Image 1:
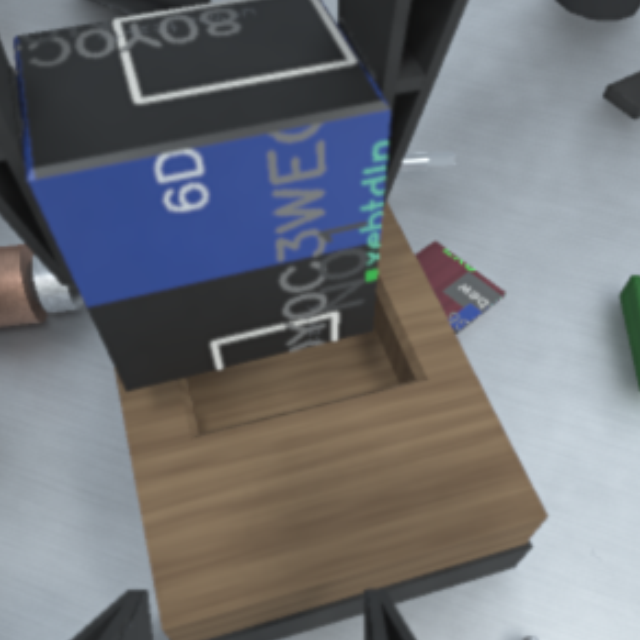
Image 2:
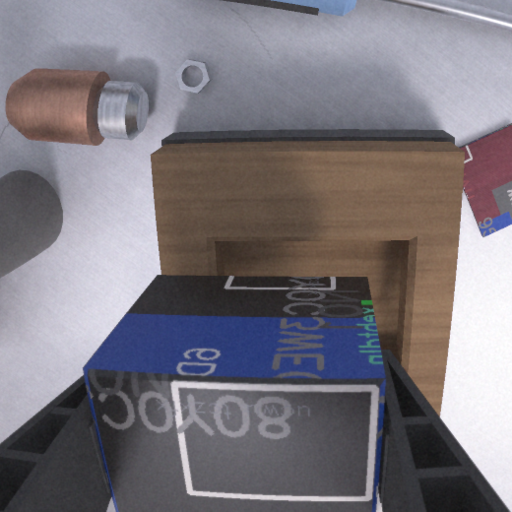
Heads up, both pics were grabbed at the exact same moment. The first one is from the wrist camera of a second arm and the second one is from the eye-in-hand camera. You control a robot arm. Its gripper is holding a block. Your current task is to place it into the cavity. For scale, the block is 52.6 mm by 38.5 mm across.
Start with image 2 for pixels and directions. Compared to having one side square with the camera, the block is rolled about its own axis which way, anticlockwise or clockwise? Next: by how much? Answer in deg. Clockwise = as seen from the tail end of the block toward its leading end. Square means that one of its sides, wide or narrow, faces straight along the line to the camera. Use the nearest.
Anticlockwise, 14.0 deg

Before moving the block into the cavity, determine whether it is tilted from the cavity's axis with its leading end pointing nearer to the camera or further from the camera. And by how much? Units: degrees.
Further, 2.5 deg

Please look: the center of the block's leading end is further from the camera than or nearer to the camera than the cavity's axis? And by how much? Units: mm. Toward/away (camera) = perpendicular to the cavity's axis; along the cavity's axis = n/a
Further, 2.2 mm

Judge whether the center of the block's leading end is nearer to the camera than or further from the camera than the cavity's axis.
Further

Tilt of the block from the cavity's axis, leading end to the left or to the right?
Right

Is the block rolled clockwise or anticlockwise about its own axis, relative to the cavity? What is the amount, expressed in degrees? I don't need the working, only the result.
0.0 deg

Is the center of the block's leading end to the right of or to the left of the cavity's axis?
Left

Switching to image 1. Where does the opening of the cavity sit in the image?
(288, 336)

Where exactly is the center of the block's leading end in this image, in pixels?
(232, 299)

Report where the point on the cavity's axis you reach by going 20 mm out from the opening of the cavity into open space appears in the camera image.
(285, 280)

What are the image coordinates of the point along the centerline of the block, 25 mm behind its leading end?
(215, 204)

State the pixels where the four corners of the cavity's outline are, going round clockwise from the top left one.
(166, 300), (364, 258), (417, 375), (198, 429)

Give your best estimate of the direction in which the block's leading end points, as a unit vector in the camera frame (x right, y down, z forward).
[0.02, 0.52, 0.86]

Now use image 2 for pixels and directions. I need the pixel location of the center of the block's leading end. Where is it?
(263, 344)

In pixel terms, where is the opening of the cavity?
(312, 309)

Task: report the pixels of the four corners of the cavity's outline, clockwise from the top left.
(213, 243), (410, 242), (402, 367), (223, 368)

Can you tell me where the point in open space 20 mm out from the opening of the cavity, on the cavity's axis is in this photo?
(311, 344)

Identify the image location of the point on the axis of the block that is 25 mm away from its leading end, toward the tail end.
(251, 395)

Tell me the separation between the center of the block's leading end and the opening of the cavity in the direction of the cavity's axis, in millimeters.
18.6 mm

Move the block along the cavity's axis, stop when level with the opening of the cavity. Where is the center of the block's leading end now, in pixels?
(268, 312)

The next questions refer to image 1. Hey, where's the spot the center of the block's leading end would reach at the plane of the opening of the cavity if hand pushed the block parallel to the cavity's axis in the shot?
(240, 350)

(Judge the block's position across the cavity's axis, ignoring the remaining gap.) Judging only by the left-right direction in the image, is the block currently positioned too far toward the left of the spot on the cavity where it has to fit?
Yes

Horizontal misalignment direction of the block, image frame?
left
